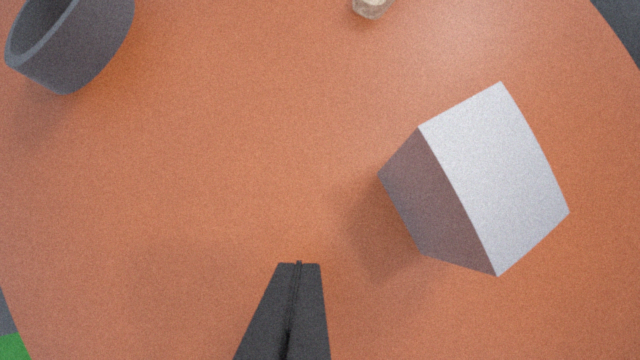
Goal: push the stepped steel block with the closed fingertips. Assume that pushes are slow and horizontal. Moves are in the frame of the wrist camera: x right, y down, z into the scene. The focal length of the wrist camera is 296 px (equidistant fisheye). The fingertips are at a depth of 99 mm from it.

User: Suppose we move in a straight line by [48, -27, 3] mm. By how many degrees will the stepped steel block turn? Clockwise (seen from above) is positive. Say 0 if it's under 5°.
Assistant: 0

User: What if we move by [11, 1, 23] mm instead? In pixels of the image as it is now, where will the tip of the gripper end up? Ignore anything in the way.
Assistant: [329, 263]

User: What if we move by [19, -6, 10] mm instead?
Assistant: [352, 255]
